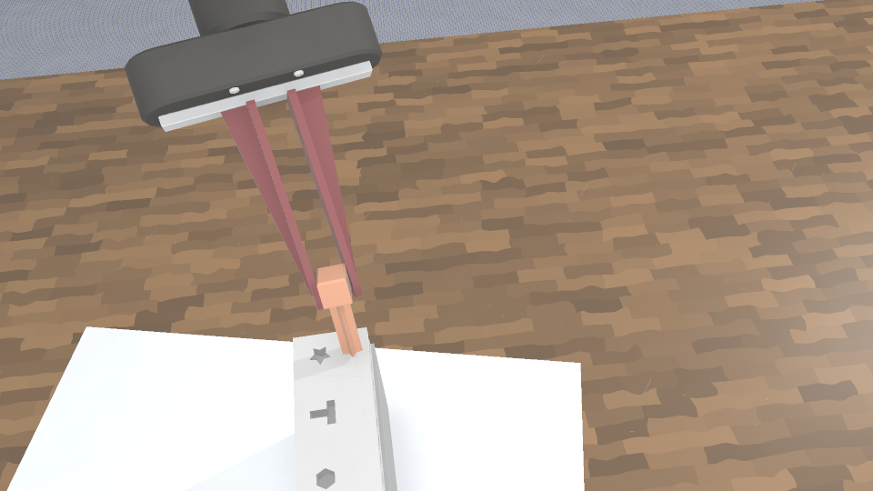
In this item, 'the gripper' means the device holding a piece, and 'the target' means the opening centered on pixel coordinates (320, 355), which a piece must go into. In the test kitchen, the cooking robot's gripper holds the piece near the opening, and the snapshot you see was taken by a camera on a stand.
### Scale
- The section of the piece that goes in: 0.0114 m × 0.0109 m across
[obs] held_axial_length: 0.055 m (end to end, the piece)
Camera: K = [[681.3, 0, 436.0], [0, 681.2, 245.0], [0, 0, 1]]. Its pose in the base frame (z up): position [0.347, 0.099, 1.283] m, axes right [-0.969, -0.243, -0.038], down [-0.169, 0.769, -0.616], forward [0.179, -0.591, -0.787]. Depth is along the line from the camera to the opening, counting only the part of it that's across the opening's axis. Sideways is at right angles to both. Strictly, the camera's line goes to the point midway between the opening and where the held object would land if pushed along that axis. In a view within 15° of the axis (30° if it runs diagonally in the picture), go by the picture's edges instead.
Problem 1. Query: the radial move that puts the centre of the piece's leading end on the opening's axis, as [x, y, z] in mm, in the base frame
[17.7, 6.4, 0.0]
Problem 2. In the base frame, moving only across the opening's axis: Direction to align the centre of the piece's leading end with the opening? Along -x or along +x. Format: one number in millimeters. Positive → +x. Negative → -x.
18
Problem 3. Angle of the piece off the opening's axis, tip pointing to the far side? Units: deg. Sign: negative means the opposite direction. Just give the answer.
-18
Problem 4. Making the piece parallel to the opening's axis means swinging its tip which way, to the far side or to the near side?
Far side
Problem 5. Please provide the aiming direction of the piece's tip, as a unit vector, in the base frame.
[-0.17, 0.26, -0.95]
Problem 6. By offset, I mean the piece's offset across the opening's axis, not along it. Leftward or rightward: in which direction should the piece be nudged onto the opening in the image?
Leftward
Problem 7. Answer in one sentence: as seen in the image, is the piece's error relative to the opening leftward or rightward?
Its error is rightward.
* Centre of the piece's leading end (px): [352, 350]
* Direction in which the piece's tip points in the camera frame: [0.14, 0.81, 0.57]
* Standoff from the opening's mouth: 2 mm
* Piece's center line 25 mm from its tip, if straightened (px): [346, 327]
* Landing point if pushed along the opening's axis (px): [353, 351]
